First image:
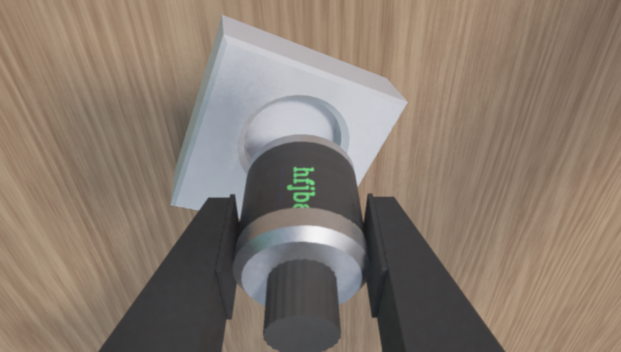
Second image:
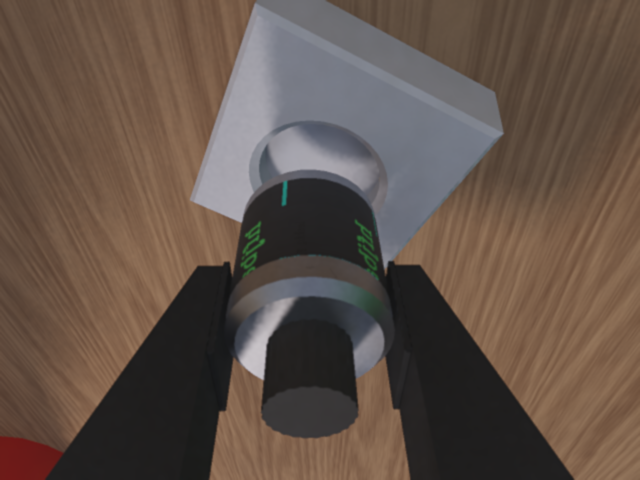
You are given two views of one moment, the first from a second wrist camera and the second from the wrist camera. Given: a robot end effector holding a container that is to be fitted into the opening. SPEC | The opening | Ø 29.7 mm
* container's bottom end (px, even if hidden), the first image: (301, 173)
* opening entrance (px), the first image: (294, 147)
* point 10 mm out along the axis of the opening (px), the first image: (300, 166)
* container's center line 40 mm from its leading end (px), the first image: (301, 305)
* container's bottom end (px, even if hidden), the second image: (309, 220)
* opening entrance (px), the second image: (317, 183)
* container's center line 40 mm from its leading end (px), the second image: (309, 377)
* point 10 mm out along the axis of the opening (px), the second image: (310, 210)
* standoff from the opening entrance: 13 mm
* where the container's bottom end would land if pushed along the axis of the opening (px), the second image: (318, 183)
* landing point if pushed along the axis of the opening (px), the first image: (293, 147)
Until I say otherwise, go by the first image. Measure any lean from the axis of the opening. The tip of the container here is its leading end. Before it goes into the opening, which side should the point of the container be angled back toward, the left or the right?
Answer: It should be angled back toward the left.
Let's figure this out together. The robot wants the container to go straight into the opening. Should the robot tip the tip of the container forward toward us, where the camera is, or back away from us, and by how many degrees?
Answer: Back away from us, 2 degrees.
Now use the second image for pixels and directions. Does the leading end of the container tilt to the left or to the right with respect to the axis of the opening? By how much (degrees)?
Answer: left, 9 degrees
